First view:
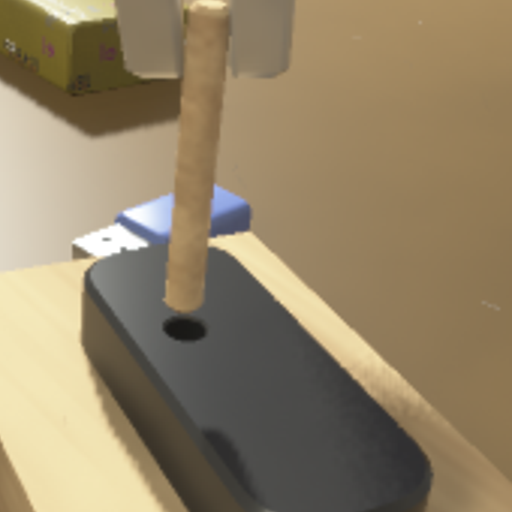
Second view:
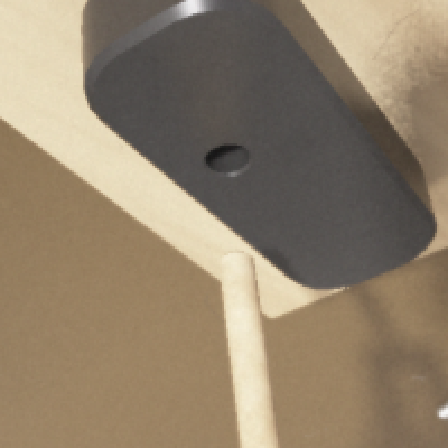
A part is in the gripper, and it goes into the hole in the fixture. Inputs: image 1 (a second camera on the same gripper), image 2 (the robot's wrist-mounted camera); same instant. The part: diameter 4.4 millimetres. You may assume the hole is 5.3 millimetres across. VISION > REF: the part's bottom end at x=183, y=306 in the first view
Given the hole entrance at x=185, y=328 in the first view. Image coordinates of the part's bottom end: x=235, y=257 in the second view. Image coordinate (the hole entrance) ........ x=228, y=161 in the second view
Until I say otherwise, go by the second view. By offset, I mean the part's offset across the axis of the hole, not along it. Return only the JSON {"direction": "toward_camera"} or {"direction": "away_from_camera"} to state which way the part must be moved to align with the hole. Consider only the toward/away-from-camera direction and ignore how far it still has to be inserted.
{"direction": "toward_camera"}

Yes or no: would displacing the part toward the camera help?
Yes

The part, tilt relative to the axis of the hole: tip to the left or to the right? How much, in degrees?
0°
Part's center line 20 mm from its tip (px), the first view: x=197, y=148
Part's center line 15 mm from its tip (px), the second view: x=249, y=363
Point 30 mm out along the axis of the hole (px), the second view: x=257, y=383
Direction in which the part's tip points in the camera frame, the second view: [-0.13, -0.88, 0.46]
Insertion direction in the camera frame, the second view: [-0.13, -0.88, 0.46]
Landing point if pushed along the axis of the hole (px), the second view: x=228, y=203
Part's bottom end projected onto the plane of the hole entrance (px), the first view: x=177, y=365
